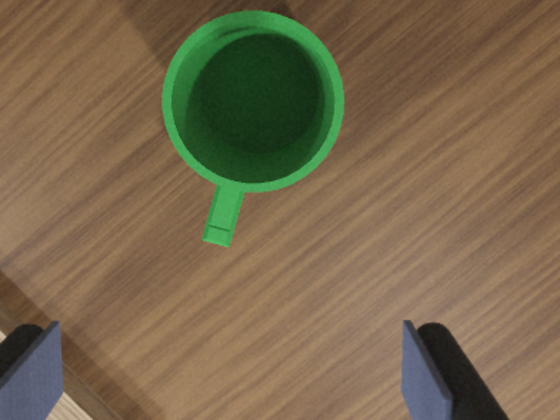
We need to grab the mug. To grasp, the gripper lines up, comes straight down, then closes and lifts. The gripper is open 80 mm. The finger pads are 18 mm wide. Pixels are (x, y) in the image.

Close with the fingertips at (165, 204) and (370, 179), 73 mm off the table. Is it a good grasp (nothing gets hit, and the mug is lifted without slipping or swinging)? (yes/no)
no
